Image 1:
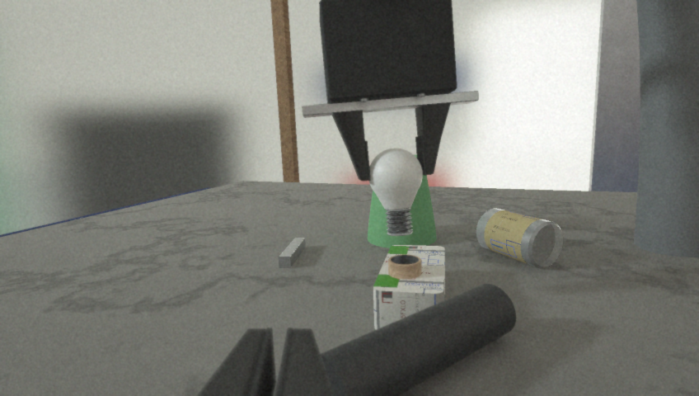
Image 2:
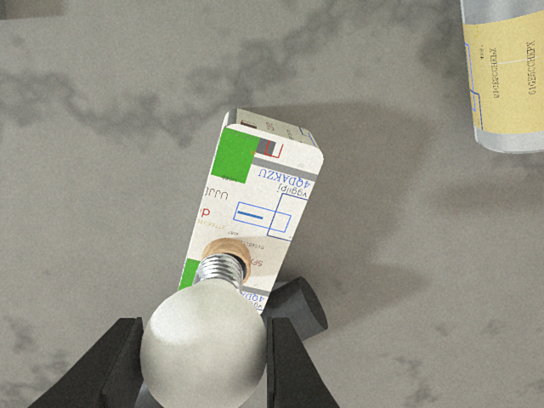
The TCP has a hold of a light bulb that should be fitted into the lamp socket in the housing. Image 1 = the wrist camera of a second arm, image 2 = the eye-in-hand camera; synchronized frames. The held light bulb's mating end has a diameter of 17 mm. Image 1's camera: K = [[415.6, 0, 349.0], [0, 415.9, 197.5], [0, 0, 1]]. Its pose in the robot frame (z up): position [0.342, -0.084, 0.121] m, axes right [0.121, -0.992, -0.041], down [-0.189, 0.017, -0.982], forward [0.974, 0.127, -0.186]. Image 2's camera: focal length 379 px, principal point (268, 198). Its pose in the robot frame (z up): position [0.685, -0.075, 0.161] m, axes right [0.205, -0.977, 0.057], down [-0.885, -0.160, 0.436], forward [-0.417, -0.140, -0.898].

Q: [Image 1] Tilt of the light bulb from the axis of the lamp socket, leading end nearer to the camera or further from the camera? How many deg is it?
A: Nearer, 4 degrees
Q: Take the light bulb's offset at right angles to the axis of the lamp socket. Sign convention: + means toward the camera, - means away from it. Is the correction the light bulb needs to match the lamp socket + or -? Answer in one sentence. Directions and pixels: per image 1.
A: The correction is +.
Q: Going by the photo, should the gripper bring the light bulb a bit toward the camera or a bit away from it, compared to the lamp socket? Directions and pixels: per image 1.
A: A bit toward the camera, 9.5 mm.
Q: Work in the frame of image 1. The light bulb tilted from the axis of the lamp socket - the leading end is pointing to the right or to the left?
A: Right
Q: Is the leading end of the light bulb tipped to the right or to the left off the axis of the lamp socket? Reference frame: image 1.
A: Right
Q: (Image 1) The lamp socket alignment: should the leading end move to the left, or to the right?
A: Right
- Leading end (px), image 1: (399, 233)
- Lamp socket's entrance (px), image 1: (404, 259)
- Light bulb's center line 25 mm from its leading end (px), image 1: (396, 194)
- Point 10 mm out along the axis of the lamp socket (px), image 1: (404, 244)
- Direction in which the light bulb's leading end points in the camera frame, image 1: [0.09, 0.99, 0.11]
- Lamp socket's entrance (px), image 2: (225, 270)
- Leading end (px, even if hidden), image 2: (220, 272)
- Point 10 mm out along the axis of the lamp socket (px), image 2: (224, 286)
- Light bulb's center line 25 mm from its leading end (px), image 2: (211, 317)
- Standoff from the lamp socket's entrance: 14.1 mm
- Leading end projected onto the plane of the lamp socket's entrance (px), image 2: (222, 250)
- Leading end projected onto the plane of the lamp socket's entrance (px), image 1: (400, 254)
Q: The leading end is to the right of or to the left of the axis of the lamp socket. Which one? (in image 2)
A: Left
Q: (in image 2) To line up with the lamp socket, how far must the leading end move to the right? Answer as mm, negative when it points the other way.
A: 1.9
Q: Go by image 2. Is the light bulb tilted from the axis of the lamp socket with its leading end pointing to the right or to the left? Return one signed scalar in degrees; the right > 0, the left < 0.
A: 3
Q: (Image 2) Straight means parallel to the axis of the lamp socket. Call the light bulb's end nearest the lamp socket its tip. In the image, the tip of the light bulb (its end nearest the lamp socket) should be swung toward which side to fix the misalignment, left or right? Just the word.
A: left
